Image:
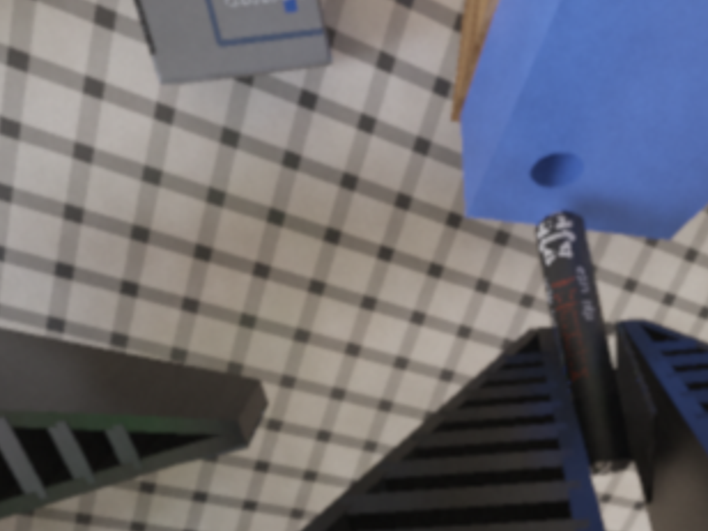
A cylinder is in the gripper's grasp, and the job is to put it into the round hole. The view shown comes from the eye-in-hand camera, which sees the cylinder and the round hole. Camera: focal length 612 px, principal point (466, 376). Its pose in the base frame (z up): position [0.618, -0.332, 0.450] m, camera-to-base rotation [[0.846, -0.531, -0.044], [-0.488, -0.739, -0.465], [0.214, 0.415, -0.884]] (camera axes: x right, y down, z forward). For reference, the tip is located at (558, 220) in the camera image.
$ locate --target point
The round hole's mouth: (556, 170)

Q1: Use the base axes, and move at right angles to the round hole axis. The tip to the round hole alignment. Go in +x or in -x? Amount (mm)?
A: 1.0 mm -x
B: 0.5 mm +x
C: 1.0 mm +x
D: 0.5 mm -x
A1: C
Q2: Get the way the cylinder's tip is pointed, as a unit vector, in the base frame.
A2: [0.39, 0.64, -0.66]
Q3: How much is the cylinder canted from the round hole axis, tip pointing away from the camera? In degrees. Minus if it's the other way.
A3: -5
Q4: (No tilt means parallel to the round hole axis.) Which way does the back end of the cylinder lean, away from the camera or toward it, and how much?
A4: Away from the camera, 5 degrees.
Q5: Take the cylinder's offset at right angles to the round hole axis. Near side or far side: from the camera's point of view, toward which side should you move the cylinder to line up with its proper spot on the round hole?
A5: Near side
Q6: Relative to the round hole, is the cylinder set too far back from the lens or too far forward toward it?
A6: Too far back from the lens, 7.6 mm.
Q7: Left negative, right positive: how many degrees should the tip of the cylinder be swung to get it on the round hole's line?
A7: 4°
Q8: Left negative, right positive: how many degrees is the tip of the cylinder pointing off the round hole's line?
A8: -4°
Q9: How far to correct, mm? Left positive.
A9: -0.7 mm
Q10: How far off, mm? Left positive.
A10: 0.7 mm
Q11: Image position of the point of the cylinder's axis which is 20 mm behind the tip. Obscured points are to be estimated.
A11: (579, 330)
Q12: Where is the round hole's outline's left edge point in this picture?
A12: (530, 175)
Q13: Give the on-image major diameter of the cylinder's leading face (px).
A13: 36
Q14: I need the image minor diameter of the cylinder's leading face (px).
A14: 17
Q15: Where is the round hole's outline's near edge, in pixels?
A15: (554, 153)
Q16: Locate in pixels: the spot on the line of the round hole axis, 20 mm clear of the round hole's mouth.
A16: (569, 281)
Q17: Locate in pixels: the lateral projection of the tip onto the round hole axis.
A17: (559, 192)
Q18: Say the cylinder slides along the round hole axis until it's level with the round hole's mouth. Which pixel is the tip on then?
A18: (555, 199)
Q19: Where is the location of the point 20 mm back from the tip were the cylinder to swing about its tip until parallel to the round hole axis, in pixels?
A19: (570, 327)
